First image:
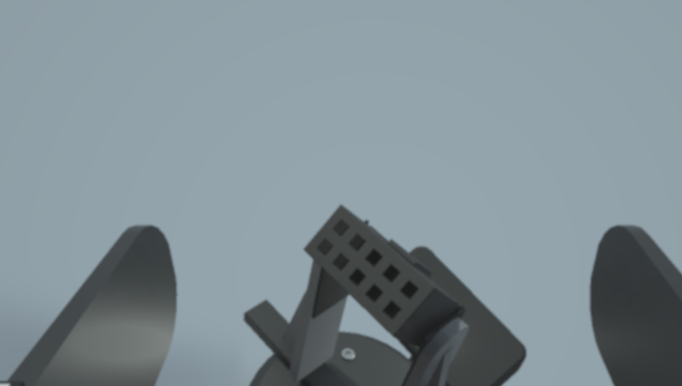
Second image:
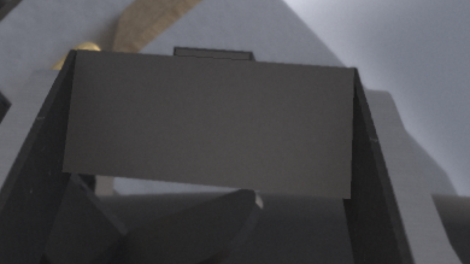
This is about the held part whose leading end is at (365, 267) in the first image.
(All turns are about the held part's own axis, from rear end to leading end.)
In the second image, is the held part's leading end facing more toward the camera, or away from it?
away

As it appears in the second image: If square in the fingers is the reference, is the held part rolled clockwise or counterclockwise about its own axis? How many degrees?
clockwise, 1 degree

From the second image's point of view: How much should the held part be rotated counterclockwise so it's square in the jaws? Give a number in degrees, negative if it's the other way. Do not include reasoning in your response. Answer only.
1
